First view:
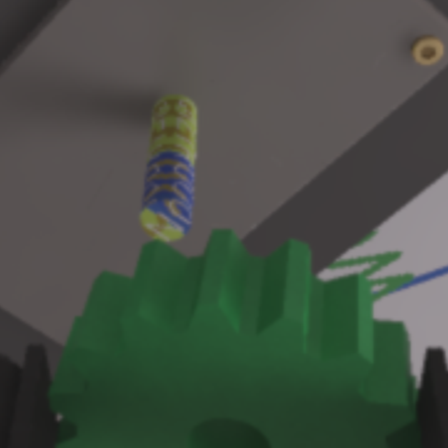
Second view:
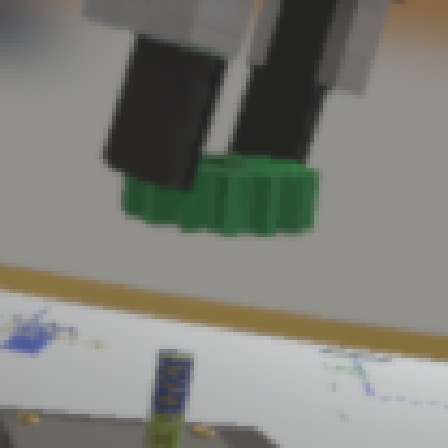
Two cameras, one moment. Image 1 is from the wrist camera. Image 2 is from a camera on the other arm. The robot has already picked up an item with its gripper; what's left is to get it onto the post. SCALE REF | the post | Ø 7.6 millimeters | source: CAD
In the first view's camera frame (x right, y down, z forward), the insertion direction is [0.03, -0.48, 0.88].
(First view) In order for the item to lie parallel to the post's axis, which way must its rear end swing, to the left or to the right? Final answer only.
Right
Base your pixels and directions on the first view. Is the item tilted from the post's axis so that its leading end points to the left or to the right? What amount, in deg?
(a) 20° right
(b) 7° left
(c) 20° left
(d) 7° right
d
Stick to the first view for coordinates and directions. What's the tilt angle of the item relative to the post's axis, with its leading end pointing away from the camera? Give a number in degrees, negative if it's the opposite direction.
1
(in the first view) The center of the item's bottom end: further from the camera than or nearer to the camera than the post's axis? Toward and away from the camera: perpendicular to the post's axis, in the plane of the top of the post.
Nearer
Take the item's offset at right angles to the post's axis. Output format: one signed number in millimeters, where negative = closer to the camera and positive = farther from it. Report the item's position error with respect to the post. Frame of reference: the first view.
-1.9
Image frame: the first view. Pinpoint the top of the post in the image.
(165, 221)
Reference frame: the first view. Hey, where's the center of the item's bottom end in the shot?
(240, 364)
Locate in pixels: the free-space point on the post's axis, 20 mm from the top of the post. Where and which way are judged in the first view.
(157, 322)
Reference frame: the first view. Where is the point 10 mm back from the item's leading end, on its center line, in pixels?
(231, 433)
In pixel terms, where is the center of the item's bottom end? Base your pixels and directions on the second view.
(217, 218)
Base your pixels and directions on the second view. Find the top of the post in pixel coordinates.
(176, 353)
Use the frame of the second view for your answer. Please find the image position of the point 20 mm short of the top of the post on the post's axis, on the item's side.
(192, 258)
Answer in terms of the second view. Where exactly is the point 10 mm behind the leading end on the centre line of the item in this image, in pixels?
(221, 171)
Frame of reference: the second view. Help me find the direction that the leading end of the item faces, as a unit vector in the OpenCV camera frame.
[-0.09, 0.99, 0.09]
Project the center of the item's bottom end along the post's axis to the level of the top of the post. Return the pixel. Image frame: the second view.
(196, 347)
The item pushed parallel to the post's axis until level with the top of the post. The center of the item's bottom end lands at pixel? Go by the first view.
(238, 213)
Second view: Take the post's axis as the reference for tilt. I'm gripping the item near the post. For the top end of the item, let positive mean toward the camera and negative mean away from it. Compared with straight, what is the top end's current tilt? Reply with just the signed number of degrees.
5
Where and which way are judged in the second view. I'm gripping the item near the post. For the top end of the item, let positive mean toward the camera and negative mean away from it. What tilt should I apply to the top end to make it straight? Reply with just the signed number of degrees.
-5
